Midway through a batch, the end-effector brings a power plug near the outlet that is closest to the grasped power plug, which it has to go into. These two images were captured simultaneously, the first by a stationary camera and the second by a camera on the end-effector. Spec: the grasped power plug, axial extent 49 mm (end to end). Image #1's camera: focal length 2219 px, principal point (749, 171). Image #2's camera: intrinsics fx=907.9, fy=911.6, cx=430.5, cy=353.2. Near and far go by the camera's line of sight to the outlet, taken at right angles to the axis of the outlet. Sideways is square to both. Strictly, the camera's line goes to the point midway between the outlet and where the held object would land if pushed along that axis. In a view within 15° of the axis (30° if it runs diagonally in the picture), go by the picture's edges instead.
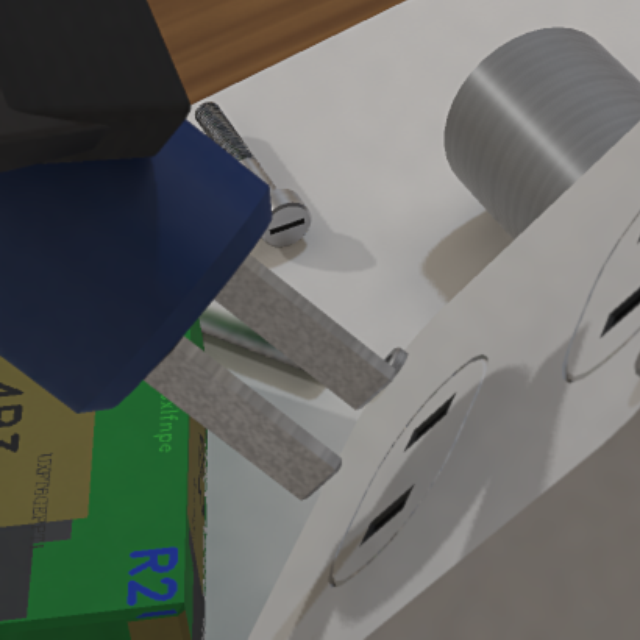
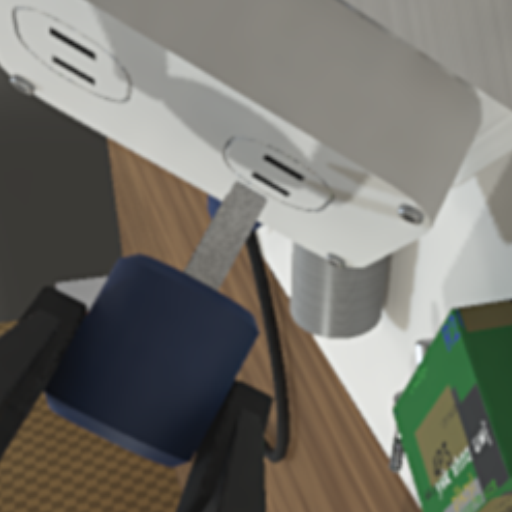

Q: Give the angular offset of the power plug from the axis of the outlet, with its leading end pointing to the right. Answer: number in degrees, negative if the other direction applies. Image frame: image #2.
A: +0.9
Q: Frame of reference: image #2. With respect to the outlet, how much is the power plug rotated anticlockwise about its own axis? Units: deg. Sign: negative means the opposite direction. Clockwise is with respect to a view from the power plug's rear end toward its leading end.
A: -0.2
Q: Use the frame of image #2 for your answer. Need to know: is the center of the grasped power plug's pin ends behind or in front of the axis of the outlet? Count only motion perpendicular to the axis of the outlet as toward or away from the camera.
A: in front
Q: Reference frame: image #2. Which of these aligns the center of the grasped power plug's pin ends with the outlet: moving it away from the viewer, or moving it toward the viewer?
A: away
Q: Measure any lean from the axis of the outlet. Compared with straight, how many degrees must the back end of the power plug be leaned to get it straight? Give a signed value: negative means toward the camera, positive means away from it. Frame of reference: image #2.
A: -3.5°
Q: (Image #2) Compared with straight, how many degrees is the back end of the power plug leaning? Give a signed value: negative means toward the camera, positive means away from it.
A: +3.5°
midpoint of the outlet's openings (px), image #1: (408, 468)
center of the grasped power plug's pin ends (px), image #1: (352, 436)
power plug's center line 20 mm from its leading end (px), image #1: (181, 303)
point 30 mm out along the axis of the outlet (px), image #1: (149, 288)
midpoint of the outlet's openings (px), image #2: (277, 176)
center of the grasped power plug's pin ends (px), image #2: (247, 196)
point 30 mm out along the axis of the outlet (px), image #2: (202, 317)
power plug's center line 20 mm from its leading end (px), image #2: (193, 292)
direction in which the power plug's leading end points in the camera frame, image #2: [0.44, -0.88, 0.16]
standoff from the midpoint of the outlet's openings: 0.72 cm
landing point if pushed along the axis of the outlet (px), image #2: (265, 162)
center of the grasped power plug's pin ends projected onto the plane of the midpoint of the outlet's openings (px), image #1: (414, 479)
